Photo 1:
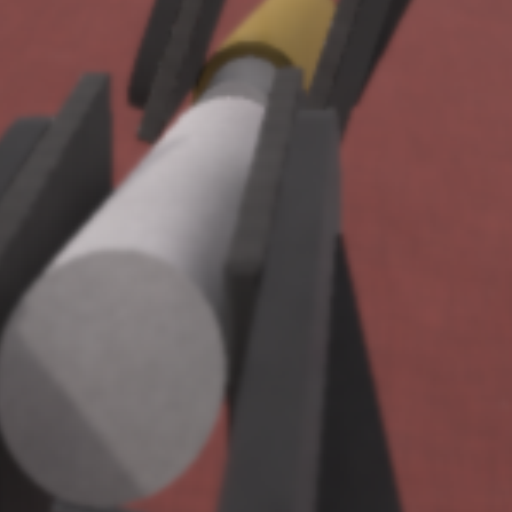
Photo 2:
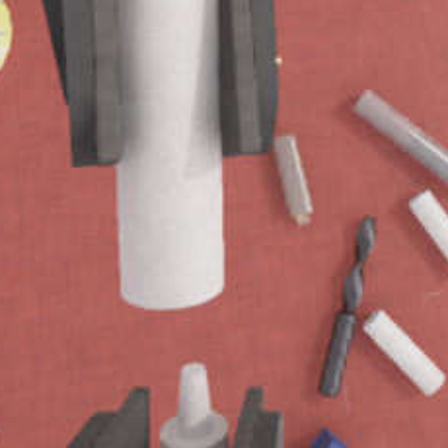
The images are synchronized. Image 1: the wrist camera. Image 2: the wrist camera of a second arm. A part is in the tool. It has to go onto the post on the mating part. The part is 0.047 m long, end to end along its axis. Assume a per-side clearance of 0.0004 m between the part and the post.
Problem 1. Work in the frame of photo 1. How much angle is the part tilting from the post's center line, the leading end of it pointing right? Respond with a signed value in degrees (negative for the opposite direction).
0

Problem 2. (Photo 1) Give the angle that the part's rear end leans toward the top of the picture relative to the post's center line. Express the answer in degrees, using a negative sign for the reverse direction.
0

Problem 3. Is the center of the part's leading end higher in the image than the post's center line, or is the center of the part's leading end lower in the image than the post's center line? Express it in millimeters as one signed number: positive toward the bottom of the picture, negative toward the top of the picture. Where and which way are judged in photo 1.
0
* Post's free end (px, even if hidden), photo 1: x=220, y=142
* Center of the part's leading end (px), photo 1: x=227, y=170
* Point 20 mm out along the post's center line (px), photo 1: x=187, y=193
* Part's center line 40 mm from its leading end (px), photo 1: x=137, y=326
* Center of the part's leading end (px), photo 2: x=173, y=289
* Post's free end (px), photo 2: x=193, y=369
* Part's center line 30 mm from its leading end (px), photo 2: x=166, y=67
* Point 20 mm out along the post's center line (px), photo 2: x=189, y=229
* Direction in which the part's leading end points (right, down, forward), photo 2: [0.00, 0.99, 0.14]
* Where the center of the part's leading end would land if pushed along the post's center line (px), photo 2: x=175, y=372
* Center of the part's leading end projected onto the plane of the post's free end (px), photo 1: x=243, y=142
